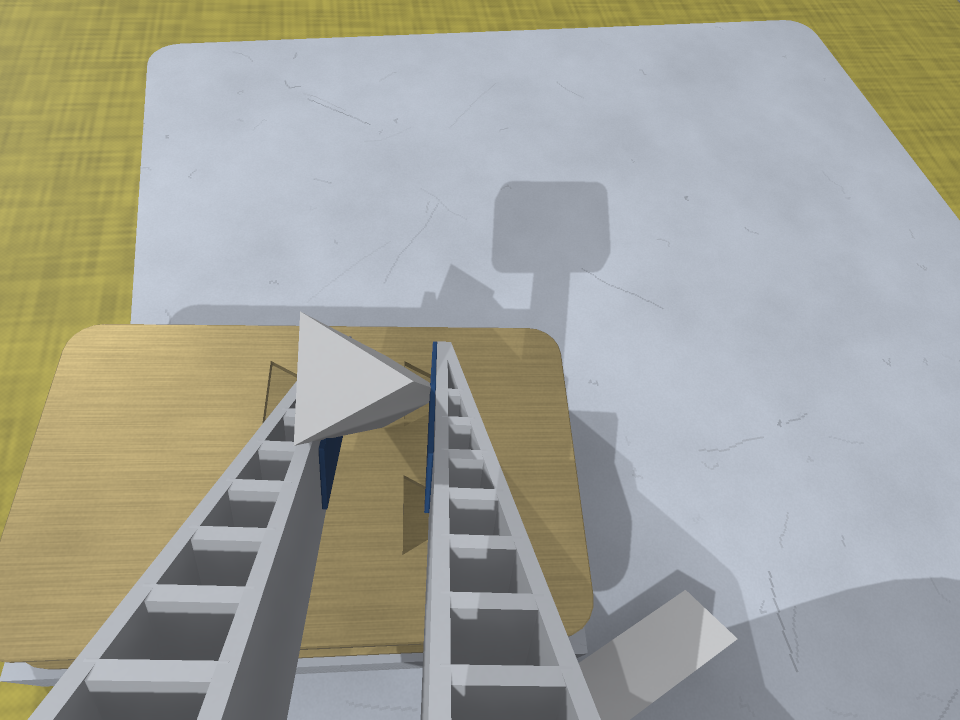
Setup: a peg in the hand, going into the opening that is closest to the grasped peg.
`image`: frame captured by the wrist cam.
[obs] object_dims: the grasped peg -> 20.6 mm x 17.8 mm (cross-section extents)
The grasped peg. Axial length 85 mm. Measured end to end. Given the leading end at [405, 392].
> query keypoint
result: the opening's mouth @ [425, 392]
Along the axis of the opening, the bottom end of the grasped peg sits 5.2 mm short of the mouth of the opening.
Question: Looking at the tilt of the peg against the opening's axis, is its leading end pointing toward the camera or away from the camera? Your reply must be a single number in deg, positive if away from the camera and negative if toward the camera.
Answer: 26
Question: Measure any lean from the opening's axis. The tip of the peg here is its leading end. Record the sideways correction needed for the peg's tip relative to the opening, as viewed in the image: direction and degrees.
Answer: Left, 6°
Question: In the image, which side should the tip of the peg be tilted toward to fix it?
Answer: Left
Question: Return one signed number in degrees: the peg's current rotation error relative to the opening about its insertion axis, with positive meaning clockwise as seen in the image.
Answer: 3
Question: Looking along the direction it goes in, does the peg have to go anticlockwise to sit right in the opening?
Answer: Yes
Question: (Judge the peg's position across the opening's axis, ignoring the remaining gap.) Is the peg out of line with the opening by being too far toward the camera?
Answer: Yes
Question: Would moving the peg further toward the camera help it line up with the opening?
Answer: No
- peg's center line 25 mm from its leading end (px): [392, 389]
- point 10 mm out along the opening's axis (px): [426, 376]
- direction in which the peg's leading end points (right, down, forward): [0.01, 0.07, 1.00]
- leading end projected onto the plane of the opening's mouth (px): [405, 400]
